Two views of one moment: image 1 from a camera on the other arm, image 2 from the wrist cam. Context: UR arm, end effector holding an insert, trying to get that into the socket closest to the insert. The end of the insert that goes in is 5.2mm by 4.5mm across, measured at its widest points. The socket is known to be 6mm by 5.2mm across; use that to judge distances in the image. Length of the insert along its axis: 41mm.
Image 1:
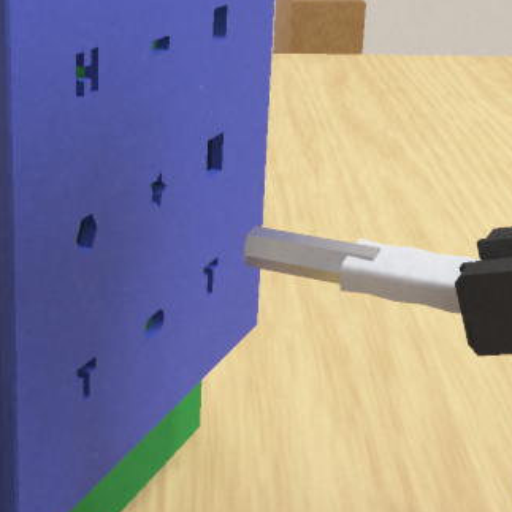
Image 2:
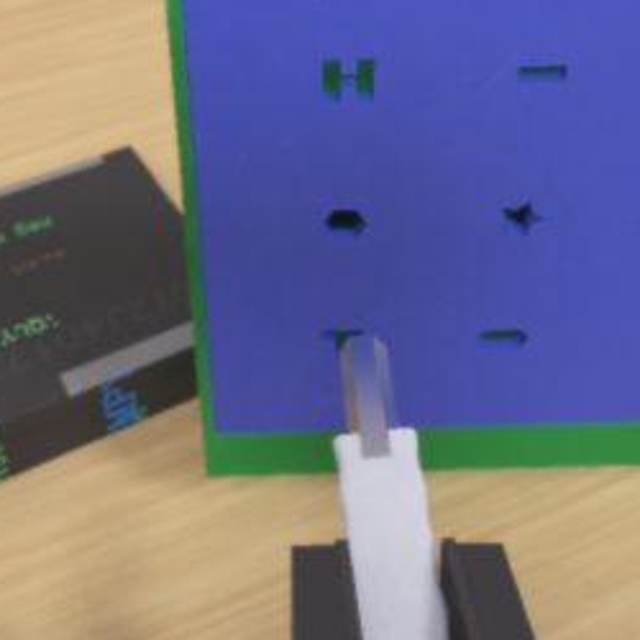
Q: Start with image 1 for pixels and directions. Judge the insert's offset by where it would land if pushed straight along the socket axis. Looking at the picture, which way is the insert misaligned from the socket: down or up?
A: Up
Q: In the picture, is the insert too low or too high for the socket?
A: It's too high in the picture.
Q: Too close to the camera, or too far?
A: Too close.
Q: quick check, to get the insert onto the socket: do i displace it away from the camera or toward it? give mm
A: away from the camera, 1.1 mm
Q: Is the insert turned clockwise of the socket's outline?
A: No.
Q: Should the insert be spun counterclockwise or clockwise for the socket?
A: Clockwise
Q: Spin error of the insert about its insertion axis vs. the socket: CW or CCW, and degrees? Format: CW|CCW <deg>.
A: CCW 7.7
